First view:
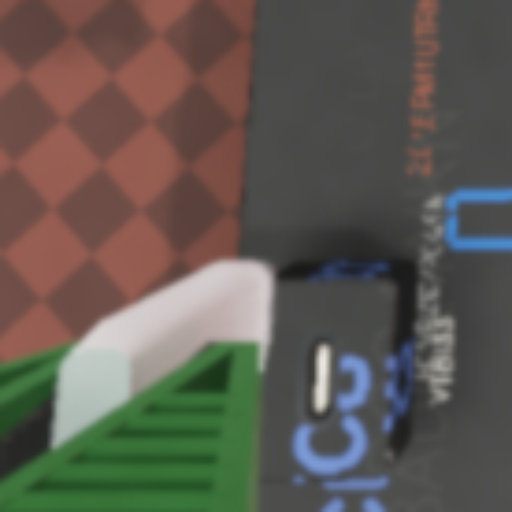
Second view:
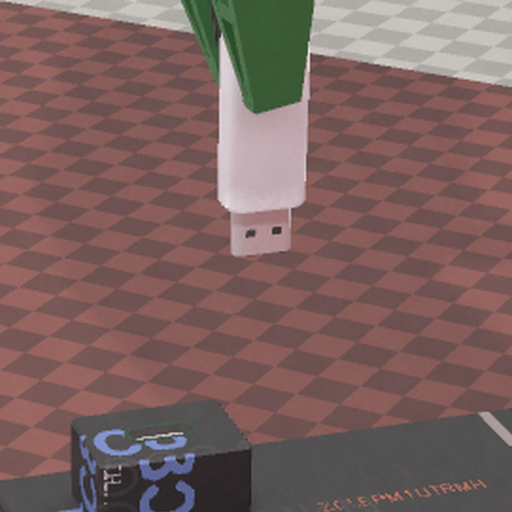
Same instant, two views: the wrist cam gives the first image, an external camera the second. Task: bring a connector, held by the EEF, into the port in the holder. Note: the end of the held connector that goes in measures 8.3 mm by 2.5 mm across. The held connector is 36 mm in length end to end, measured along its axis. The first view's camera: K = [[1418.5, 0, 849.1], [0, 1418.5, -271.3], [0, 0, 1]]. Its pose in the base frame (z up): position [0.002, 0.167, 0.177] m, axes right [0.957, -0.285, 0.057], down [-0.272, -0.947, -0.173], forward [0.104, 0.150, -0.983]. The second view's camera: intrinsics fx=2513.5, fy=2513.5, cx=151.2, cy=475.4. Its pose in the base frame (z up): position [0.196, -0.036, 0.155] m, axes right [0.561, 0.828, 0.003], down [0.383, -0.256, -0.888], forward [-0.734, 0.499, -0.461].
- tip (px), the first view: [260, 306]
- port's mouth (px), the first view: [319, 380]
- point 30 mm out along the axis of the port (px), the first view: [219, 470]
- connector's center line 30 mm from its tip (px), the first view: [124, 394]
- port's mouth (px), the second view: [160, 431]
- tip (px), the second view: [259, 251]
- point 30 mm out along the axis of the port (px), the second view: [161, 227]
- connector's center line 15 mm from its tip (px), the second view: [262, 145]
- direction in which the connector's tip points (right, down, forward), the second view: [0.00, 0.89, 0.46]
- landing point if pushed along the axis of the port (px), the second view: [255, 422]
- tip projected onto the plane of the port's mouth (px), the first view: [337, 256]
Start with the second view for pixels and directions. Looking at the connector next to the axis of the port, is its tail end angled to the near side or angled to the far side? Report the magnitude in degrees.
0.0 degrees
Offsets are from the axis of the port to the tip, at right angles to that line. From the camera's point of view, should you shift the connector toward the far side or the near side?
The near side
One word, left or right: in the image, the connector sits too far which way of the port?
right
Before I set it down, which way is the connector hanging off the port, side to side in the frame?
Right
